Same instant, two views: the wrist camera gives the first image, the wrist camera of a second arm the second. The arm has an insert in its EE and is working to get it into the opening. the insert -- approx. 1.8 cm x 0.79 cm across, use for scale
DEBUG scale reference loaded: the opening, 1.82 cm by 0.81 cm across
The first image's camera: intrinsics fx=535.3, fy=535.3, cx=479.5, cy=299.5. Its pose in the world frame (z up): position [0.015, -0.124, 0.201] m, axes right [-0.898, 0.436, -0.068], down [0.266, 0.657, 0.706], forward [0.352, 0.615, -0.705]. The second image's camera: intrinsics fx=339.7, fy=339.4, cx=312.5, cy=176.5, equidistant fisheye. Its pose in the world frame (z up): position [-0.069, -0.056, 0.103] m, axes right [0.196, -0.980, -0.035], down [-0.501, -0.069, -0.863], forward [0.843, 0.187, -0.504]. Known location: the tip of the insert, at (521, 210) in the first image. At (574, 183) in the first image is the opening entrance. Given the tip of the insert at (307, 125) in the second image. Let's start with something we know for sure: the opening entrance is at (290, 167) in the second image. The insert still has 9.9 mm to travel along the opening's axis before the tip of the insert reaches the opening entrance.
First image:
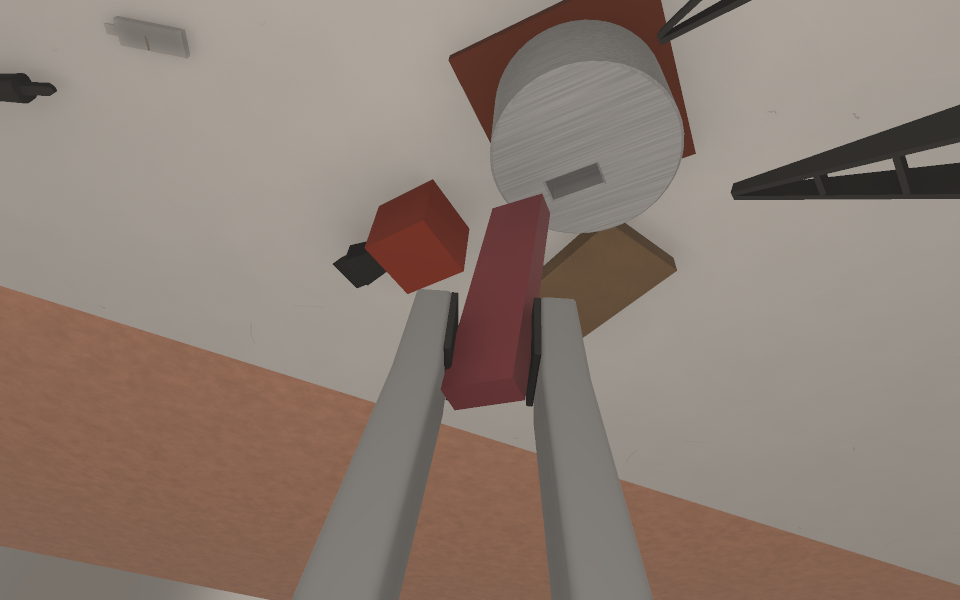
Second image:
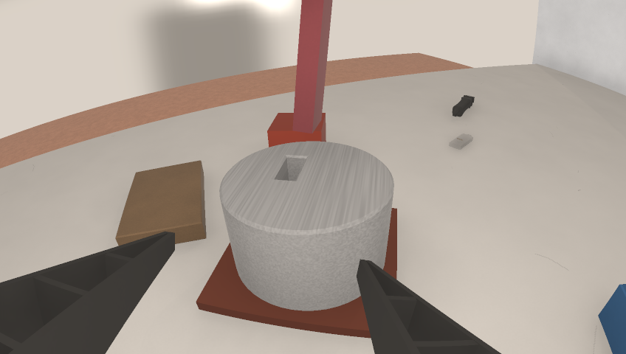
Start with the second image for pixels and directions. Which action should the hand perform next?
Tilt the insert's back end 7 degrees left, pivoting on its tip. Move the insert 7.7 mm left and 17.0 mm toward the camera. Then slide it straight in.
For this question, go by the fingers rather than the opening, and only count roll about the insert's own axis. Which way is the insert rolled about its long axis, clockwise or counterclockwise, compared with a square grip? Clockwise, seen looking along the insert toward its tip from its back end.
counterclockwise
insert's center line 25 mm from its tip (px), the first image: (512, 253)
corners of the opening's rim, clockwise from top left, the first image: (545, 183), (596, 164), (604, 183), (553, 201)
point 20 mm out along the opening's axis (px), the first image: (578, 217)
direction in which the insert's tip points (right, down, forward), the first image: [0.17, -0.65, 0.74]
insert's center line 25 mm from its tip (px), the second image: (312, 65)
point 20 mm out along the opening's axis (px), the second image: (286, 117)
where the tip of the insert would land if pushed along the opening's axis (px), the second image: (308, 146)
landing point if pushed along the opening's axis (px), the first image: (521, 194)
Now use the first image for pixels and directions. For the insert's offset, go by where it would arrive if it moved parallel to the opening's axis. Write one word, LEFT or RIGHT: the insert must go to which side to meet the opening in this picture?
RIGHT
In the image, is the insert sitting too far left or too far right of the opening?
Left
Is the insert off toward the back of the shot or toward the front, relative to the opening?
Toward the back
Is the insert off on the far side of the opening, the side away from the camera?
Yes
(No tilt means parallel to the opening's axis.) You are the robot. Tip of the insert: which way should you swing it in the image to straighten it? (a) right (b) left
b
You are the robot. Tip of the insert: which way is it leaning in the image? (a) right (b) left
a
